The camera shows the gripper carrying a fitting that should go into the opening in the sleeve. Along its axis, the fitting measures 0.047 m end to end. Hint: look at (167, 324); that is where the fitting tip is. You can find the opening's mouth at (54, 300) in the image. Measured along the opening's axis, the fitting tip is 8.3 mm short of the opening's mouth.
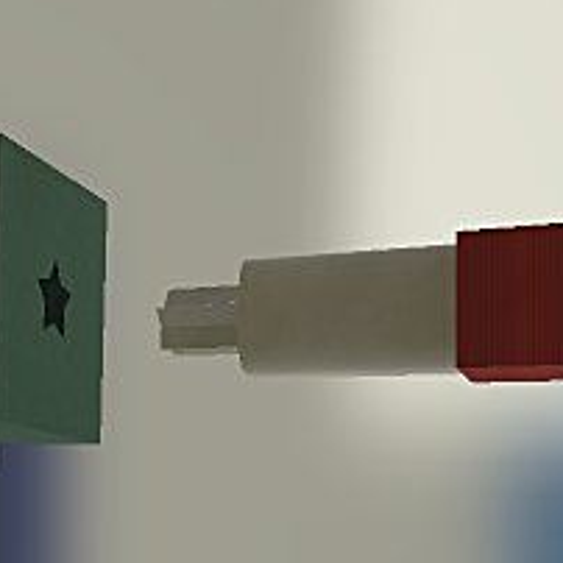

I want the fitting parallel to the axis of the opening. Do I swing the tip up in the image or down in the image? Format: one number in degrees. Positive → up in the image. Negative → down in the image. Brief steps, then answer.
Tip at (167, 324)
20 mm back along its center line: (469, 309)
If it were straight, that would be at (469, 309)
The difference has a component of 0.3 px up in the image
At about 15.67 px/mm, that's 0.3 / 15.67 = 0.0 mm
Its tail end leans asin(0.0 / 20) = 0° that way
Answer: 0
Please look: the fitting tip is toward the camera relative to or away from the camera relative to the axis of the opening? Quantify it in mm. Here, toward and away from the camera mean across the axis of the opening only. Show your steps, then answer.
Tip at (167, 324), opening at (54, 300)
Gap along the axis ≈ 8.3 mm
Pushed straight in, it lands at (60, 330)
Its miss has a component of 4.7 px away from the camera
Scale that way ≈ 5.41 px/mm
Offset = 4.7 / 5.41 = 0.9 mm
Answer: Away, 0.9 mm
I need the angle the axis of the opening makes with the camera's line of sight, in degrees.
66 deg
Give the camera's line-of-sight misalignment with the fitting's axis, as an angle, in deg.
71 deg
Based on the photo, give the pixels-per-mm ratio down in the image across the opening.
13.4
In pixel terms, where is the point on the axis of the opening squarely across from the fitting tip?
(161, 293)
